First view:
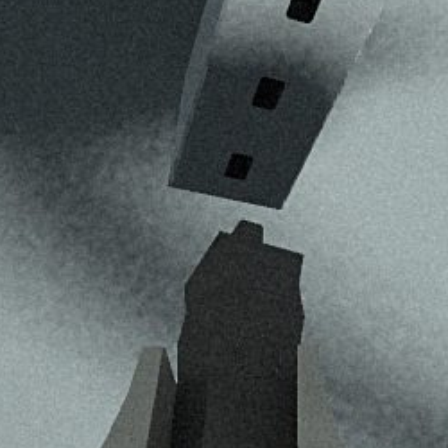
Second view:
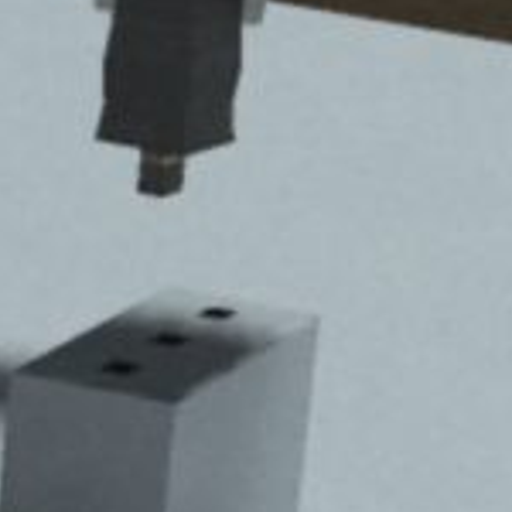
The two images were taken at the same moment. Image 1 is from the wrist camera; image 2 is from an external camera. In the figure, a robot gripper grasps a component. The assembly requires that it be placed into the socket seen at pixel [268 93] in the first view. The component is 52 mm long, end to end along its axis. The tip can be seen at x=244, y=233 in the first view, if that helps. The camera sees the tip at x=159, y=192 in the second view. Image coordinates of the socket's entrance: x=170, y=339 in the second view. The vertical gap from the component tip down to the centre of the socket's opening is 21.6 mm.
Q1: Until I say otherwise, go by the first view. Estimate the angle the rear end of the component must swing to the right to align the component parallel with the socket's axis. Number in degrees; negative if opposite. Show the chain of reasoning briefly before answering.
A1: Tip at x=244, y=233
30 mm back along its center line: x=233, y=426
If it were straight, that would be at x=233, y=426
The difference has a component of 0.3 px to the left
At about 8.13 px/mm, that's 0.3 / 8.13 = 0.0 mm
Its rear end leans asin(0.0 / 30) = 0° that way
Answer: 0
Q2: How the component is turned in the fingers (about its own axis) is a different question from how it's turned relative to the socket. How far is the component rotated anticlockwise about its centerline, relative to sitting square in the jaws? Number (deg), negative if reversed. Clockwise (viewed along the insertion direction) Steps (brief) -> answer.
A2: Across its tip, its midline runs from x=232, y=230 to x=256, y=236
Square in the fingers, that would run from x=231, y=233 to x=257, y=233
So it's rolled about 26° clockwise
Answer: -26
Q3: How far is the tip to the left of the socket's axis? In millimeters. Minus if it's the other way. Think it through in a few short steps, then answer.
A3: Tip at x=244, y=233, socket at x=268, y=93
Gap along the axis ≈ 21.6 mm
Pushed straight in, it lands at x=250, y=133
Its miss has a component of 15.7 px to the left
Scale that way ≈ 5.99 px/mm
Offset = 15.7 / 5.99 = 2.6 mm
Answer: 2.6
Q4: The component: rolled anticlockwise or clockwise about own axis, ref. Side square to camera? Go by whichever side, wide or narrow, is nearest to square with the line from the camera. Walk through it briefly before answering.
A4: Across its tip, its midline runs from x=232, y=230 to x=256, y=236
Square to the camera, that would run from x=231, y=232 to x=257, y=234
So it's rolled about 20° clockwise
Answer: Clockwise
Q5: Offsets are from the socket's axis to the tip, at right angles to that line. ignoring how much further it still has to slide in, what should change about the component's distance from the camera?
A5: make it closer
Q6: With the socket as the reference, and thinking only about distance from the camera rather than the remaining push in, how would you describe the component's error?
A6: Further from the camera than the target
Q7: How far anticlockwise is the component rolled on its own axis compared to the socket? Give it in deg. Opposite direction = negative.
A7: -7
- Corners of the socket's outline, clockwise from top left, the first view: x=261, y=75, x=286, y=81, x=274, y=111, x=250, y=105
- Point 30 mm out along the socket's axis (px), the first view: x=262, y=242
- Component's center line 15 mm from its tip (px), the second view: x=171, y=77
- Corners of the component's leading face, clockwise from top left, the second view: x=133, y=193, x=157, y=185, x=184, y=191, x=161, y=198
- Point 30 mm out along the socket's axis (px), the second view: x=193, y=116
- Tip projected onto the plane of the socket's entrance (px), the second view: x=142, y=354
